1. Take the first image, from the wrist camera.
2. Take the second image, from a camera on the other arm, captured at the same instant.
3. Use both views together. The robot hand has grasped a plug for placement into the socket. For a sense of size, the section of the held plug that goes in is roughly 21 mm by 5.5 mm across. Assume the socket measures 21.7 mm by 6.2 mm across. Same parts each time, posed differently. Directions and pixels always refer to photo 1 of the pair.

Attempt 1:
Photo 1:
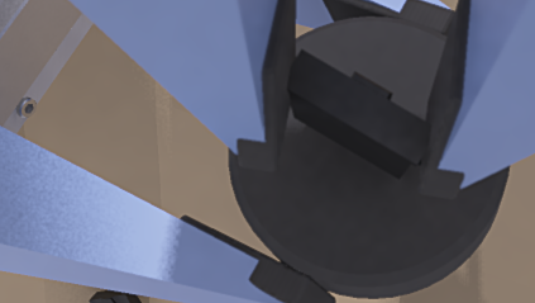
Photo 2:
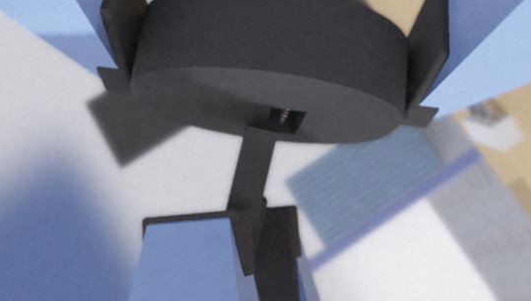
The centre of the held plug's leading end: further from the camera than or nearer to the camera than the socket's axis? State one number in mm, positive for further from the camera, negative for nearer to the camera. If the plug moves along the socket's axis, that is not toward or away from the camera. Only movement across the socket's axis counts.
-1.2
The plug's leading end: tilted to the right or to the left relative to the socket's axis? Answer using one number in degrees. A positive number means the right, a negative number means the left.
-4
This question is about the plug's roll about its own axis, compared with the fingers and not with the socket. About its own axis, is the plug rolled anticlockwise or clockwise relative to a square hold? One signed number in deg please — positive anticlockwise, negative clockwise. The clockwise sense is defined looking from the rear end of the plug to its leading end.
-22

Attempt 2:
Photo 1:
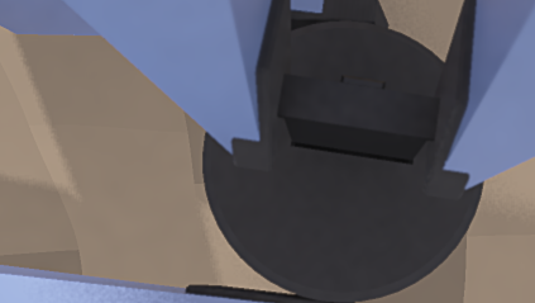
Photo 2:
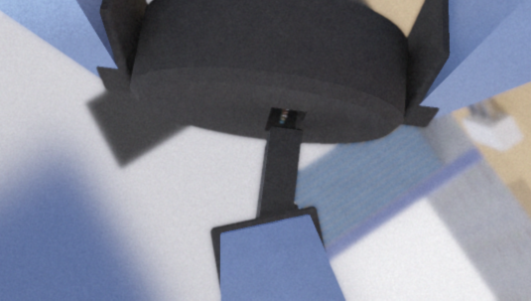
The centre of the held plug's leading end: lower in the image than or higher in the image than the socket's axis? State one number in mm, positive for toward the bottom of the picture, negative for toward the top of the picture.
0.0
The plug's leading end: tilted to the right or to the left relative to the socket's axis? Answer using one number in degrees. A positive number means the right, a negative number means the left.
0
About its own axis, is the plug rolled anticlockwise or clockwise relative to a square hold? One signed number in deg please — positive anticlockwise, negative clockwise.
0

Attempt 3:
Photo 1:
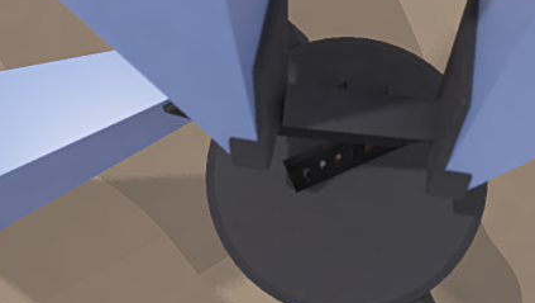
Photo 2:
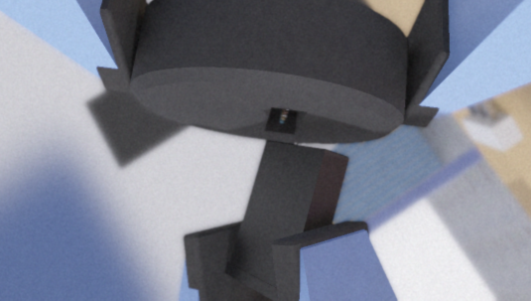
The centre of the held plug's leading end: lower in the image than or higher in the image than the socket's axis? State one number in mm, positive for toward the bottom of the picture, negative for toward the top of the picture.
-4.0
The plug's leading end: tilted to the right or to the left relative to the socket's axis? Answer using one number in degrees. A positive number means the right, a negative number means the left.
-9
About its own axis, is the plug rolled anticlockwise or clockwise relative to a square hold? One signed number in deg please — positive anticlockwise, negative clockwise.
+4

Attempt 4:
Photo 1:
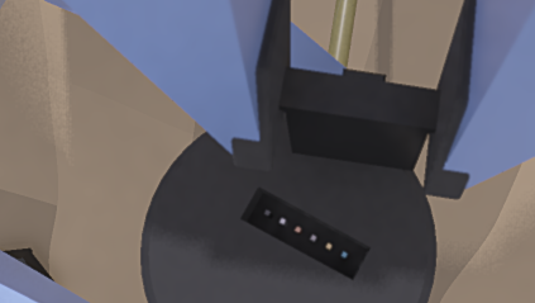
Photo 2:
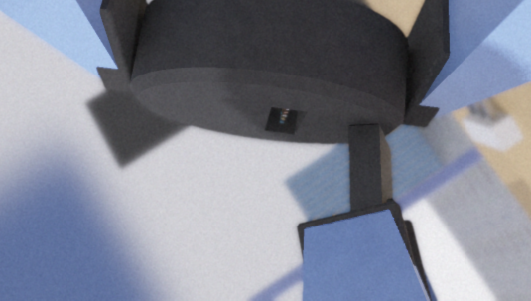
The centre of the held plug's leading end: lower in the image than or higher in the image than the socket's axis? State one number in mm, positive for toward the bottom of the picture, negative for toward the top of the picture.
-14.7
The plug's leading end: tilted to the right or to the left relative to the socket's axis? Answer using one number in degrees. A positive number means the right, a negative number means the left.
0
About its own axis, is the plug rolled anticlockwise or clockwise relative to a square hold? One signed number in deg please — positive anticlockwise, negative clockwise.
0

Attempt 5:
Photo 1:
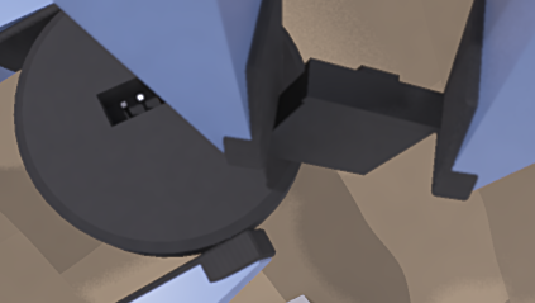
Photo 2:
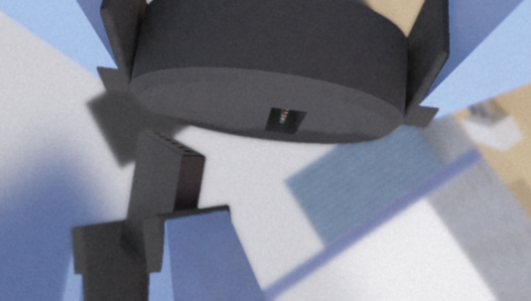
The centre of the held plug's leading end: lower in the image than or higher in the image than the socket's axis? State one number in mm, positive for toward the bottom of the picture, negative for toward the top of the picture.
+11.3
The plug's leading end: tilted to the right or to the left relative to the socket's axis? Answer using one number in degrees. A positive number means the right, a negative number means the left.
-19
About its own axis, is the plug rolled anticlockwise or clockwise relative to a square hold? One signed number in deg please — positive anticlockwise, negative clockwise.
+6
